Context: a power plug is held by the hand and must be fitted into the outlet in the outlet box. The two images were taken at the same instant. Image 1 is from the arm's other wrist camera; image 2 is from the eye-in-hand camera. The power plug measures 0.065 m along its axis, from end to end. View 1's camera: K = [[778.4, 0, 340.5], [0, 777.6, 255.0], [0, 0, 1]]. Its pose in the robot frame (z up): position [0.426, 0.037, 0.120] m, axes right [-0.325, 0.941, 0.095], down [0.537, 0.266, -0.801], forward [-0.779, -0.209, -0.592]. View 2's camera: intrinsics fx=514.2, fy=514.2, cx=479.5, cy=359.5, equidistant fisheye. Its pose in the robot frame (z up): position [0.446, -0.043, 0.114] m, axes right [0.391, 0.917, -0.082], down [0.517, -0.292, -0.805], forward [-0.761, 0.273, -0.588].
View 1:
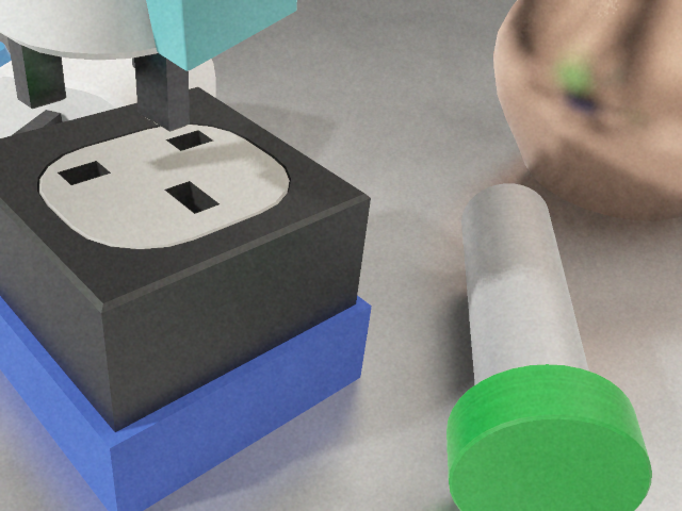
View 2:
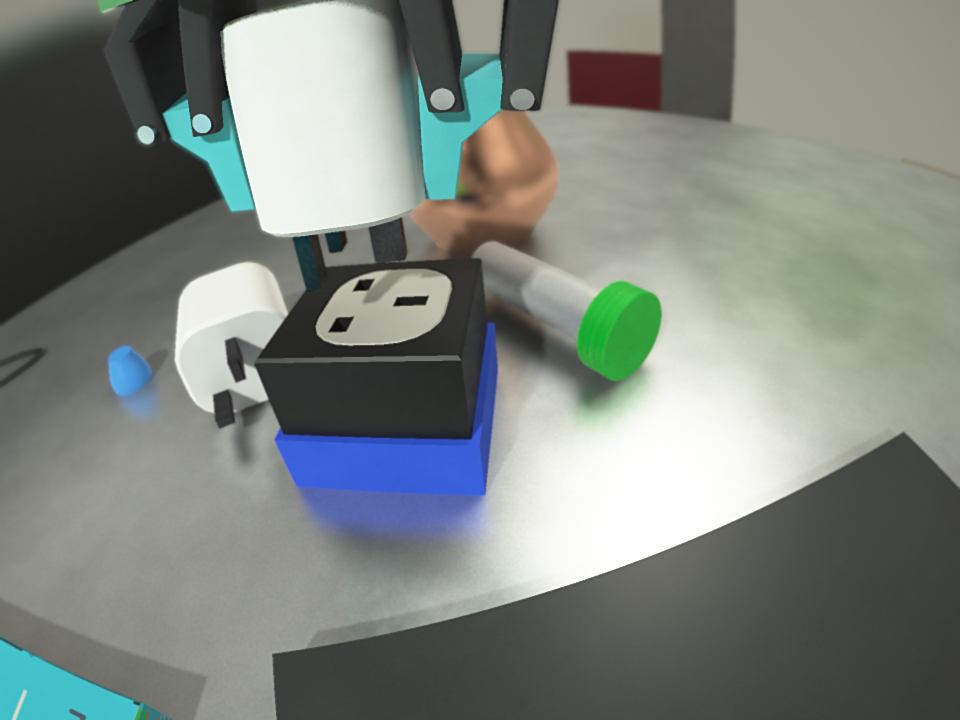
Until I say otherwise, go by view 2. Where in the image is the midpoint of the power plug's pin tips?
[363, 262]
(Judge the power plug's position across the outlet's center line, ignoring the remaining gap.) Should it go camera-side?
No.
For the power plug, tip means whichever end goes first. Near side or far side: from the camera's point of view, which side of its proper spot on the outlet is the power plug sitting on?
Near side
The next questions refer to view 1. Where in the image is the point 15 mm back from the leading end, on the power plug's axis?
[129, 14]
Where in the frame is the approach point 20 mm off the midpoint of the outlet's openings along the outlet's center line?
[163, 72]
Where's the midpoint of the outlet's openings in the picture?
[167, 178]
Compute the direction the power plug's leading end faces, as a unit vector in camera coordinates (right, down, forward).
[-0.09, 0.80, 0.59]
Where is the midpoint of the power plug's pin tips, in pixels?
[135, 104]
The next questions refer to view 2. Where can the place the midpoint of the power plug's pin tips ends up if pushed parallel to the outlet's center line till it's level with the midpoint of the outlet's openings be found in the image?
[374, 310]
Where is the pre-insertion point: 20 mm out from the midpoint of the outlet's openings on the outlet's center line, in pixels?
[371, 235]
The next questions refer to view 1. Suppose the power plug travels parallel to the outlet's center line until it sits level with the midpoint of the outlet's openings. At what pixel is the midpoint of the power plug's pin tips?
[140, 180]
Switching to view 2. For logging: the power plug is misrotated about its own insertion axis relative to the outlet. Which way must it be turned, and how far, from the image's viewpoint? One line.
clockwise 5.2 degrees
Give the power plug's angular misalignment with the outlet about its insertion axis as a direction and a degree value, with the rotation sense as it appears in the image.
anticlockwise 5.2 deg
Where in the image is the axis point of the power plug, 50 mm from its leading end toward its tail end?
[328, 67]
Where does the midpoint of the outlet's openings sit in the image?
[384, 302]
